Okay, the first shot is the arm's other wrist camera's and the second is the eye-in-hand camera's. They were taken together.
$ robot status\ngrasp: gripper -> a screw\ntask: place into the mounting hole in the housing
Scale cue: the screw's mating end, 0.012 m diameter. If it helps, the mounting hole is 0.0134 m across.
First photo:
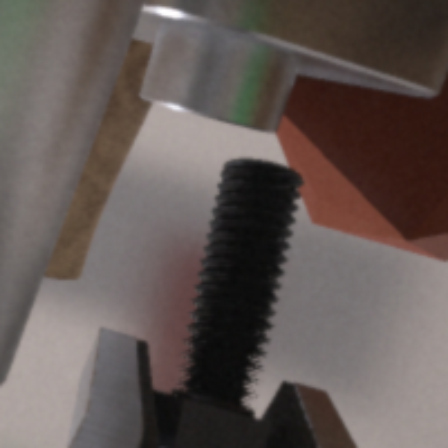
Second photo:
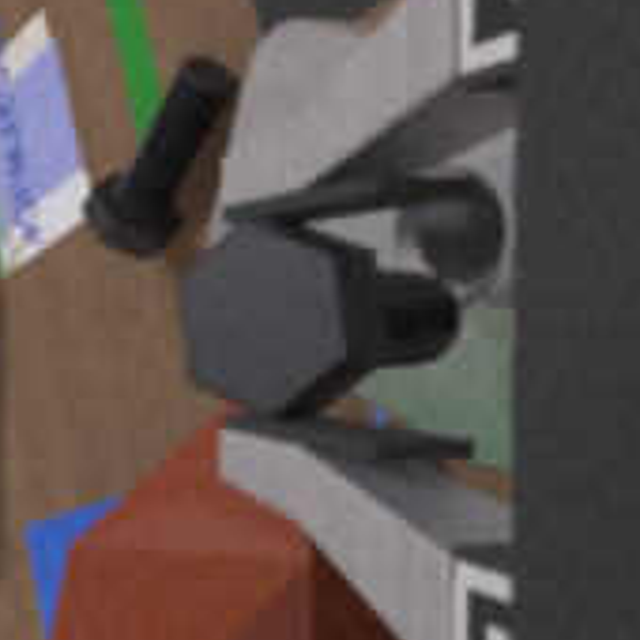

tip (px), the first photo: (262, 171)
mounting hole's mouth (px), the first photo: (206, 115)
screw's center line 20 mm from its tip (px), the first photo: (233, 304)
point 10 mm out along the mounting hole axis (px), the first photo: (186, 181)
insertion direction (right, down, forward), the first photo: [0.25, -0.95, -0.20]
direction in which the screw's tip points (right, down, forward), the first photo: [0.26, -0.94, 0.20]
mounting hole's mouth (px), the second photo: (447, 233)
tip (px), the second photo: (414, 318)
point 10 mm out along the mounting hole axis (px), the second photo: (389, 234)
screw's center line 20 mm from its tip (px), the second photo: (349, 318)
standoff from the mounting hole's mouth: 0.0058 m
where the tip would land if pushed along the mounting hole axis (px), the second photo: (447, 316)
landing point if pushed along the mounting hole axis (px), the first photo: (275, 133)

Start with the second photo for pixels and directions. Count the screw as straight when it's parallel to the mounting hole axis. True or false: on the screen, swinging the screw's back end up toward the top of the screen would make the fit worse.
True

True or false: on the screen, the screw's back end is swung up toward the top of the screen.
True

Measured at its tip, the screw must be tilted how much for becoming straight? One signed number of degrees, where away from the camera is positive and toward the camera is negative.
-22.8°

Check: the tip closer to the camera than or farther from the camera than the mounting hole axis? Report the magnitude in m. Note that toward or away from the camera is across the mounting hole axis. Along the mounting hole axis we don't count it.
0.0003 m farther

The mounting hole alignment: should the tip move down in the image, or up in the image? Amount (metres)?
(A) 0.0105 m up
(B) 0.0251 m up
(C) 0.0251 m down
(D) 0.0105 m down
A

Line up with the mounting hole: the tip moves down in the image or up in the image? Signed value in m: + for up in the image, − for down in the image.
0.0105
